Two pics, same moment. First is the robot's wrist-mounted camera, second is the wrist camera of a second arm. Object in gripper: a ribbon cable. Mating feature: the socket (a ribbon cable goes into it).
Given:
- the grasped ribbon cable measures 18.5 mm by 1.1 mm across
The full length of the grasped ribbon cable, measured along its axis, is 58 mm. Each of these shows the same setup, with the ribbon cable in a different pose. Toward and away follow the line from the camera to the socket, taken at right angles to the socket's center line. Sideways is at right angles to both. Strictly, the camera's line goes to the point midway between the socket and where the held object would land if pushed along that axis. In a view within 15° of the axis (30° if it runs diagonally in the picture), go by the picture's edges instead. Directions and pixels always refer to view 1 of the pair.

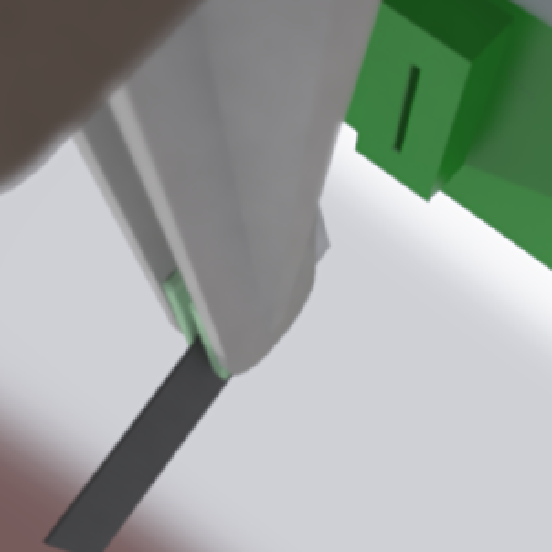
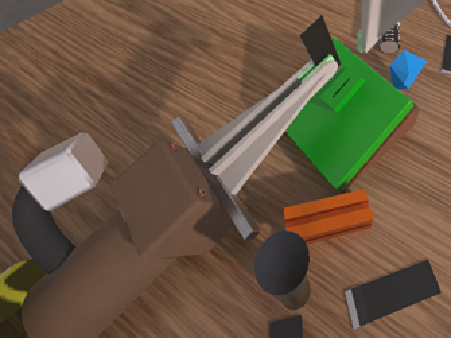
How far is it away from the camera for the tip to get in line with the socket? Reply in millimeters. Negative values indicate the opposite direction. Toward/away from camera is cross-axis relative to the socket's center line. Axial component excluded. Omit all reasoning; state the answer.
-2
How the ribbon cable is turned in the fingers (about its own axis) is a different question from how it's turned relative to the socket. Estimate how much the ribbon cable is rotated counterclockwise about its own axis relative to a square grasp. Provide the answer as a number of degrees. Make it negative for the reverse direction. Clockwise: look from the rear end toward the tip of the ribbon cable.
4.7
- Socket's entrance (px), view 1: [405, 111]
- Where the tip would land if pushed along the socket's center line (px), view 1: [408, 125]

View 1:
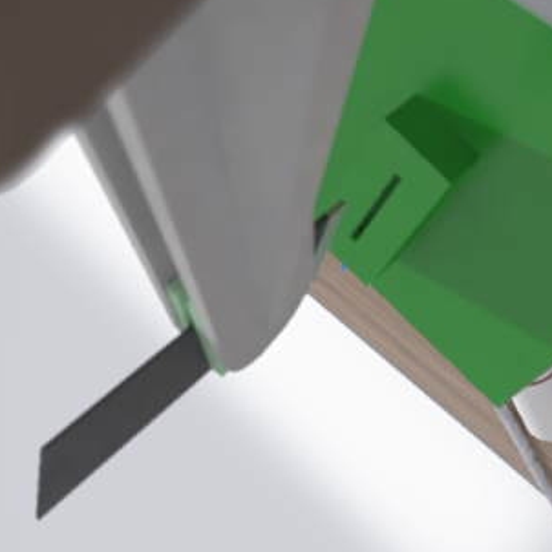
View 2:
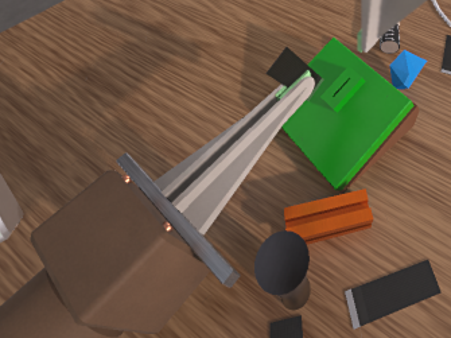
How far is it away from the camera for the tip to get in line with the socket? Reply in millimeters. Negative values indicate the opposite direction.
14
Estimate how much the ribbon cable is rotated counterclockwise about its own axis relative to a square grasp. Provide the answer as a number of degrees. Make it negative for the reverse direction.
-2.6
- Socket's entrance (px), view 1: [374, 209]
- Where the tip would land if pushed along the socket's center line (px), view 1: [415, 167]

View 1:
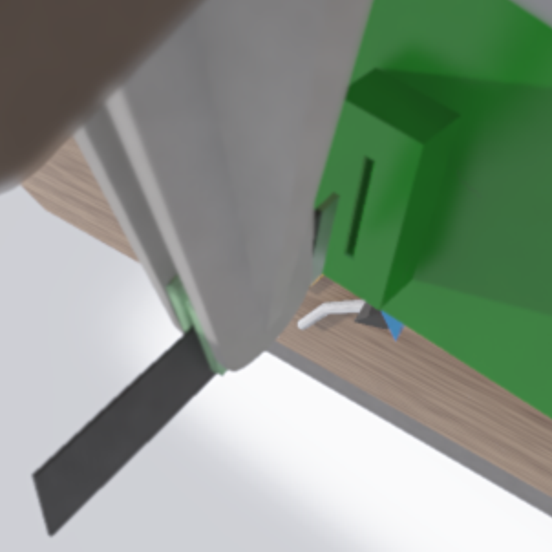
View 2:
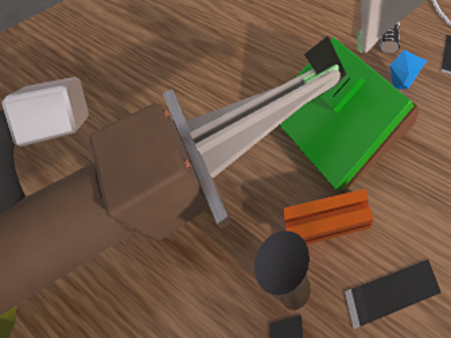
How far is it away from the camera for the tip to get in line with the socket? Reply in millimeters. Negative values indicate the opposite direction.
0
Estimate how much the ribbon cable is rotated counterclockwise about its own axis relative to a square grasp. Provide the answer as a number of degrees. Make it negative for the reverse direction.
1.6
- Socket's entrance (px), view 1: [358, 210]
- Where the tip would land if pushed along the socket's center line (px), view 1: [358, 210]

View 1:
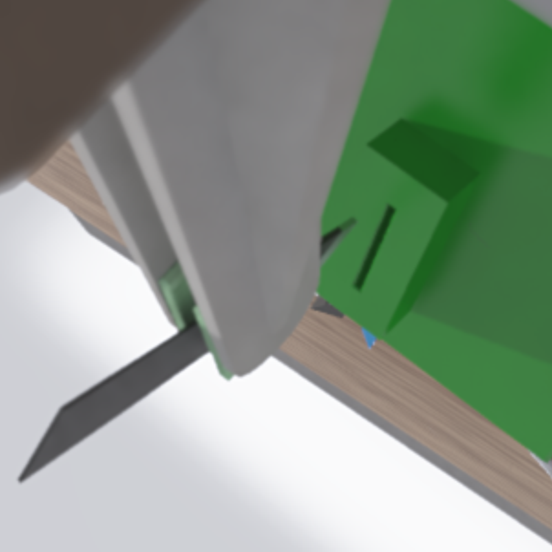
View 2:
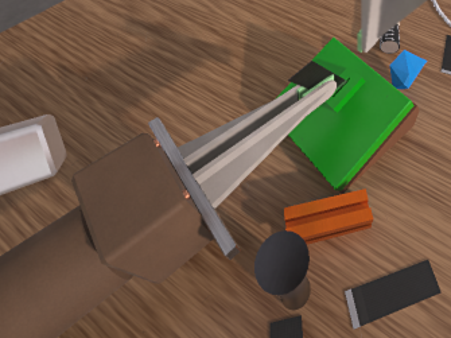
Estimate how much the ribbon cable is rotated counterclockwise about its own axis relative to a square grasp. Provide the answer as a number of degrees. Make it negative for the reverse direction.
-12.5
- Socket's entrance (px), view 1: [373, 249]
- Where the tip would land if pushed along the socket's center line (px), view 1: [362, 225]

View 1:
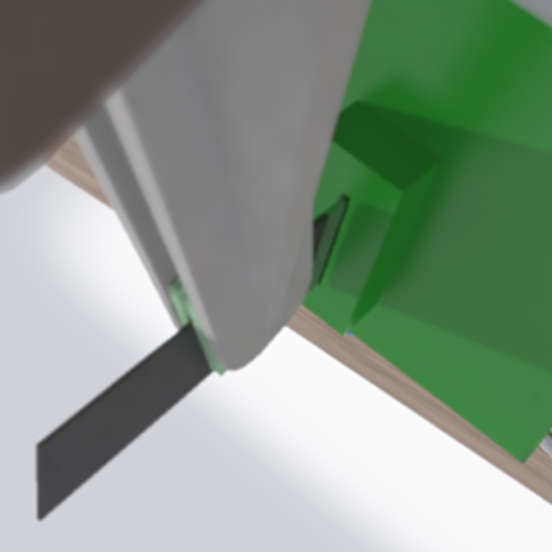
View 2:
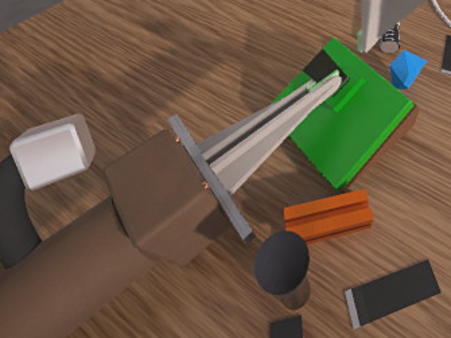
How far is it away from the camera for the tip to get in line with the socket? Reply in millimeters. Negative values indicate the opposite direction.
0
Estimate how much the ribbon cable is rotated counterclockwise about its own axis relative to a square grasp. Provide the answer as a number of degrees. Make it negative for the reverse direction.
0.0
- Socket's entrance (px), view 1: [330, 241]
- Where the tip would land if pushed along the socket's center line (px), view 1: [330, 241]

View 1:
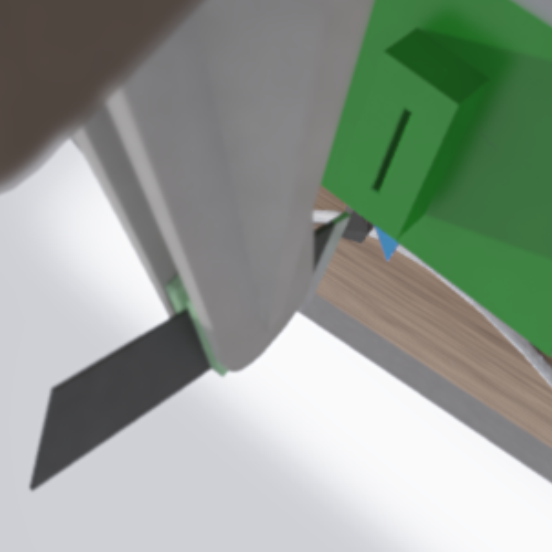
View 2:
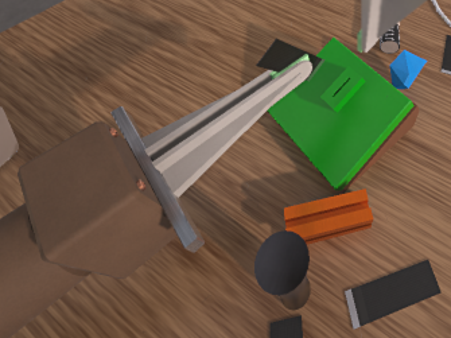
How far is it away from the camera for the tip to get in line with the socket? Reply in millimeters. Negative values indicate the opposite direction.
6
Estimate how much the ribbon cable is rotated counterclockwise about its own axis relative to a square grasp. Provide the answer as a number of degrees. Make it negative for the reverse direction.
-0.2
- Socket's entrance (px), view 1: [390, 152]
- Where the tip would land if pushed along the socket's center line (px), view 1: [434, 166]
